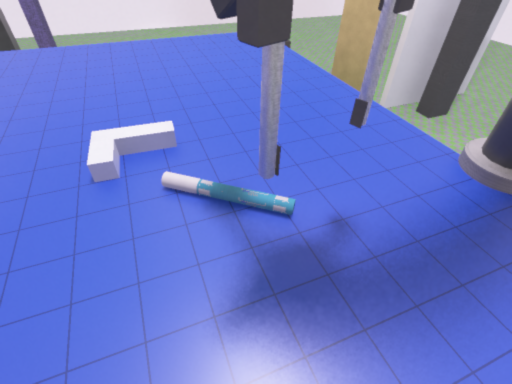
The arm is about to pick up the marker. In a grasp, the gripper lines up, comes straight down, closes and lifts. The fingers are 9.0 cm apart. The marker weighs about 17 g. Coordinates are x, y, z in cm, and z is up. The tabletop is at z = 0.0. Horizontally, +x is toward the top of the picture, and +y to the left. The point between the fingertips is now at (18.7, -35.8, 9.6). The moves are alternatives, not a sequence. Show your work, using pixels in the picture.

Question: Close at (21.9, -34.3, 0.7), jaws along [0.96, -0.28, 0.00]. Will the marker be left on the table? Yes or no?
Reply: Open fingertips: (272, 238) and (292, 177)
Their height above the table: 0.7 cm
Way in: clear.
The fingers overlap it by 0.9 cm from their tips.
Width at the pads: 1.5 cm
Once gripped, the pads press on it head-on.
Weight: about 17 g
Center of mass: (226, 192), 6.0 cm horizontally from the middle of where it's gripped
The pads can hold that.
Answer: No

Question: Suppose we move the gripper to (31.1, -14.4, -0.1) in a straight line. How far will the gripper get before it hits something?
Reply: Path of the gripper's tip: (318, 146) to (116, 154)
Height above the table: 9.6 cm to -0.1 cm
After 21.5 cm, a finger hits the L-shaped plastic piece at (96, 163).
Answer: About 21.5 cm

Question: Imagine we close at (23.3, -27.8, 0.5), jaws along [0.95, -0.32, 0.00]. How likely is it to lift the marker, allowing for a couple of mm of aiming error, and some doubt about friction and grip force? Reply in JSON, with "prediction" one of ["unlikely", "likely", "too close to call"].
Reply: Open fingertips: (199, 226) and (235, 170)
Their height above the table: 0.5 cm
Way in: clear.
The fingers overlap it by 1.1 cm from their tips.
Width at the pads: 1.5 cm
Once gripped, the pads press on it head-on.
Weight: about 17 g
Center of mass: (226, 192), 0.6 cm horizontally from the middle of where it's gripped
The pads can hold that.
Answer: {"prediction": "likely"}

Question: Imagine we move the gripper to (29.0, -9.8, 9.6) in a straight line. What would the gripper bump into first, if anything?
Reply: Path of the gripper's tip: (318, 146) to (31, 83)
Height above the table: 9.6 cm to 9.6 cm
Nothing is in the way.
Answer: Nothing

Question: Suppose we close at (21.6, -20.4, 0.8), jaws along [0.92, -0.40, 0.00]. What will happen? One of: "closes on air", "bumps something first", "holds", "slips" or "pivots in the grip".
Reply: Open fingertips: (106, 237) and (169, 178)
Their height above the table: 0.8 cm
Way in: a finger hits the marker at (172, 173).
Answer: bumps something first

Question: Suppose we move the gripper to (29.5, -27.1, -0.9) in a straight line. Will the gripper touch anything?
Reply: Path of the gripper's tip: (318, 146) to (218, 169)
Height above the table: 9.6 cm to -0.9 cm
After 13.3 cm, a finger hits the marker at (196, 181).
Answer: Yes

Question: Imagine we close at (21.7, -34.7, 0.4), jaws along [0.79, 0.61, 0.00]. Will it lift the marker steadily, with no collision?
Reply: Open fingertips: (259, 184) and (320, 236)
Their height above the table: 0.4 cm
Way in: clear.
The fingers overlap it by 1.2 cm from their tips.
They meet a corner or a slope.
That's too steep for friction to hold.
Answer: No.

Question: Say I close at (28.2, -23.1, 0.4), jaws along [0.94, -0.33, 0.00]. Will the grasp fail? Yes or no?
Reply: Open fingertips: (160, 190) and (200, 146)
Their height above the table: 0.4 cm
Way in: clear.
The fingers overlap it by 1.2 cm from their tips.
Width at the pads: 1.6 cm
Once gripped, the pads press on it about 5° from head-on.
Weight: about 17 g
Center of mass: (226, 192), 6.7 cm horizontally from the middle of where it's gripped
The pads can hold that.
Answer: No
